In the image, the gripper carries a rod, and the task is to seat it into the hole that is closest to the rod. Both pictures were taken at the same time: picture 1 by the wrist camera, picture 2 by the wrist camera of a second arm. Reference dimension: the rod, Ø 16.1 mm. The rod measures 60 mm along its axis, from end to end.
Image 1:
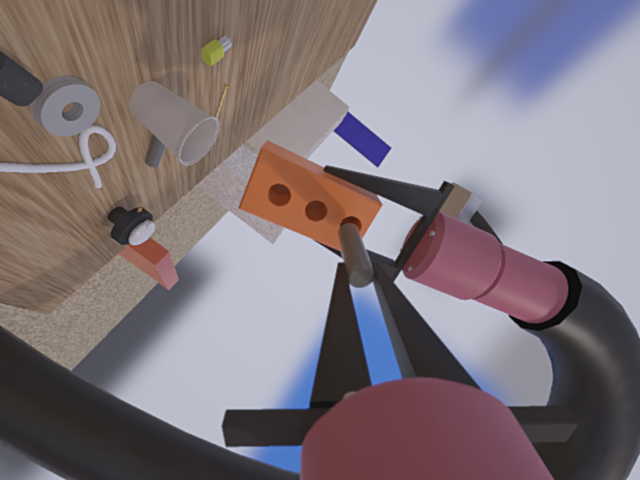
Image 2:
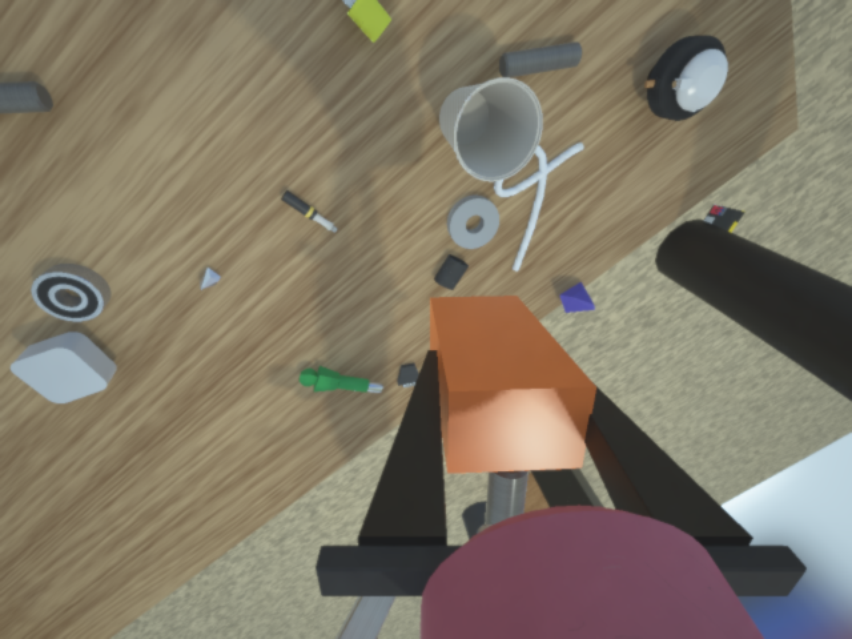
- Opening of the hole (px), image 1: (350, 226)
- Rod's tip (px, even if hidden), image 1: (348, 232)
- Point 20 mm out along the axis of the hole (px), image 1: (354, 238)
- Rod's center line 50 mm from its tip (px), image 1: (358, 268)
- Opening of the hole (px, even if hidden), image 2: (507, 447)
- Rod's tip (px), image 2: (509, 461)
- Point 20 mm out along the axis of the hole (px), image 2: (504, 486)
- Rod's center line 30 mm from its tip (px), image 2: (503, 515)
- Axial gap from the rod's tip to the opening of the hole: 9.0 mm
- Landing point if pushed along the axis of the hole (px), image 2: (510, 443)
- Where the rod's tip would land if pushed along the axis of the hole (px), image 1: (346, 227)
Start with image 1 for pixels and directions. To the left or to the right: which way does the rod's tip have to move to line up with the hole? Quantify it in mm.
Right, 2.9 mm
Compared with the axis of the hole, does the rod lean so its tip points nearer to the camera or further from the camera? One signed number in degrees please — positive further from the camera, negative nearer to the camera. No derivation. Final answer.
0
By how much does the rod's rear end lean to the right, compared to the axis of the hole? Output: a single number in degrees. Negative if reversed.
0
